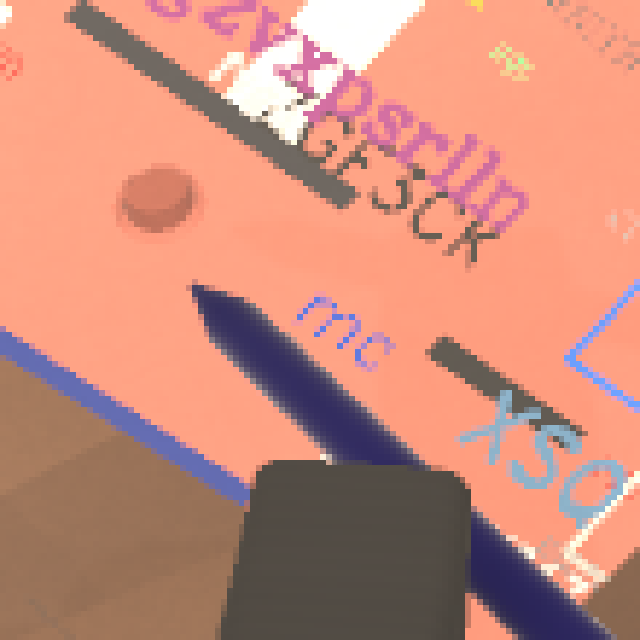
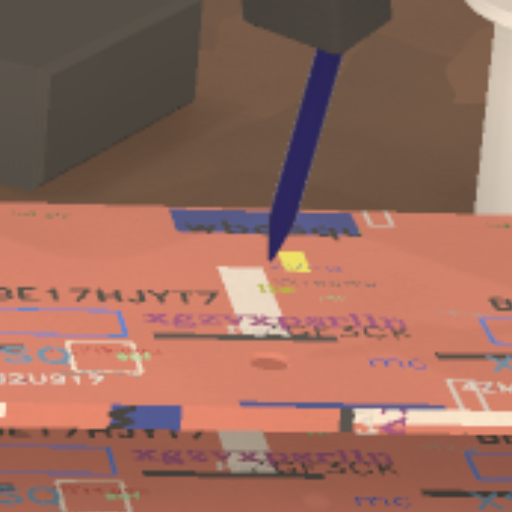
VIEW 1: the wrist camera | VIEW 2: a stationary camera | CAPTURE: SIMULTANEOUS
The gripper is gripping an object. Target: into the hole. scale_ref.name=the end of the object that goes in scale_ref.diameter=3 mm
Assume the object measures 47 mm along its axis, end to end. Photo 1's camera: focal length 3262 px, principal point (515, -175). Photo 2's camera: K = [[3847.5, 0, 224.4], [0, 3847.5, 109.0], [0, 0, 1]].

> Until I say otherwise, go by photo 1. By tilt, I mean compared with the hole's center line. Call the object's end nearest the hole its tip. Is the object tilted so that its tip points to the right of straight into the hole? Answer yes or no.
no
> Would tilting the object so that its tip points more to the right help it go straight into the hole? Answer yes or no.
yes
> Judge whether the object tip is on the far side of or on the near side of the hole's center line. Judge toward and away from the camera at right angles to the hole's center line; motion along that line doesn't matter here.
near side
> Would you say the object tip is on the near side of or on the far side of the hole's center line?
near side
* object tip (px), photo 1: (193, 286)
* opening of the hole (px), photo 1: (160, 205)
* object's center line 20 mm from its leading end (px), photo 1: (390, 473)
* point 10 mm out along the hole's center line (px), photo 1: (183, 302)
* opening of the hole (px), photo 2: (269, 360)
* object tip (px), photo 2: (270, 261)
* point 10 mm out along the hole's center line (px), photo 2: (277, 272)
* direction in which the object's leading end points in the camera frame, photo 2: [-0.27, 0.96, 0.03]
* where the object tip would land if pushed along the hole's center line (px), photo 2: (261, 355)
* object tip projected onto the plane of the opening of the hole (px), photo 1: (167, 182)
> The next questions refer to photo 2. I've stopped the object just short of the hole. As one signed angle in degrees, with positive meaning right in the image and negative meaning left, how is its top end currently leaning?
11°
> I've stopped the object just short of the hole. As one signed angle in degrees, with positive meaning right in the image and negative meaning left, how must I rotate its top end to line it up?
-11°
